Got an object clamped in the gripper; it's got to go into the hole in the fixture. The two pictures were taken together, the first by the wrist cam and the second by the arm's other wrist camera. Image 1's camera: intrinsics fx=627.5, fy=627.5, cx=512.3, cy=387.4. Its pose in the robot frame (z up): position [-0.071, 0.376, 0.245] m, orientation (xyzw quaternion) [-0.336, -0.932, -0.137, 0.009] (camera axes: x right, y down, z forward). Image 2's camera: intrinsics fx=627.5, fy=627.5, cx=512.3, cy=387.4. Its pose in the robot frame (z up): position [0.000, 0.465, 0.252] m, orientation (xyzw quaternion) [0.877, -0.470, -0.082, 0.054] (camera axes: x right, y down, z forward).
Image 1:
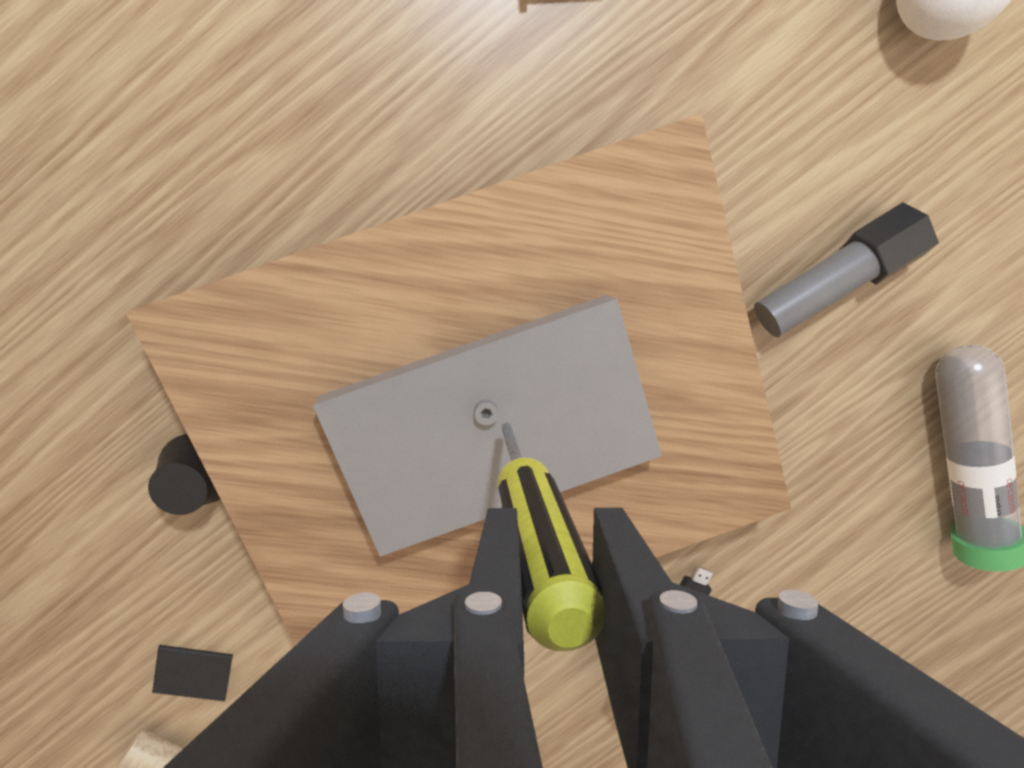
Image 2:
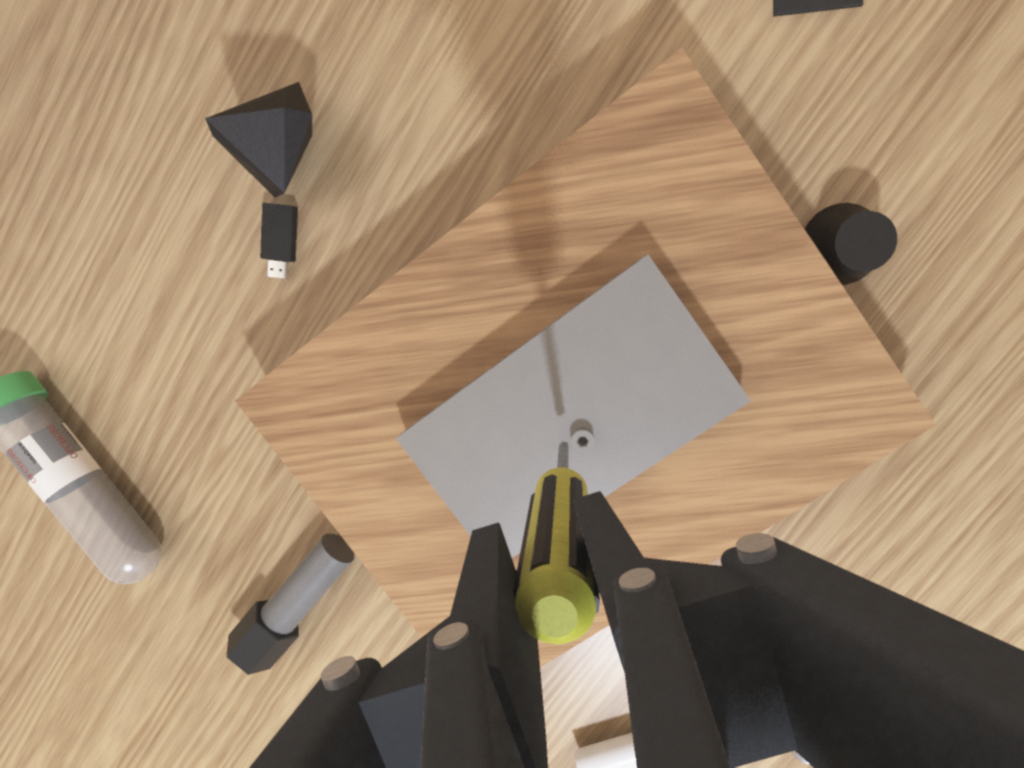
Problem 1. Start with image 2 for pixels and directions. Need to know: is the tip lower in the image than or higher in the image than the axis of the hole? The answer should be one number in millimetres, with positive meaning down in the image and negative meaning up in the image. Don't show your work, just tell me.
-0.4

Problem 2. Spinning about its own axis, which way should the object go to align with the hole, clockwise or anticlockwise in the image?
It should go anticlockwise.

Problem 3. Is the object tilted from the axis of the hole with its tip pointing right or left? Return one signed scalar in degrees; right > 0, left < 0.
0

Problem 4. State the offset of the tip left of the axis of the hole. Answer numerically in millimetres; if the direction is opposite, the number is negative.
6.2

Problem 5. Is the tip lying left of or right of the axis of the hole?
left
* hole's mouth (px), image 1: (486, 414)
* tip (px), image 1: (506, 426)
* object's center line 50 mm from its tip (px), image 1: (526, 489)
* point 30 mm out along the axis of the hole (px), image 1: (493, 444)
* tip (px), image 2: (563, 445)
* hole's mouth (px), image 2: (582, 441)
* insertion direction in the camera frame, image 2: [0.09, -0.17, 0.98]
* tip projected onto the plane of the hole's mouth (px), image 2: (564, 440)
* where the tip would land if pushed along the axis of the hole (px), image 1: (504, 420)

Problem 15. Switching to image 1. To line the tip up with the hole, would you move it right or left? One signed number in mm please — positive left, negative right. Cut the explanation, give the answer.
5.0

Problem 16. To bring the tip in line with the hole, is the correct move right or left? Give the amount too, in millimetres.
left, 5.0 mm
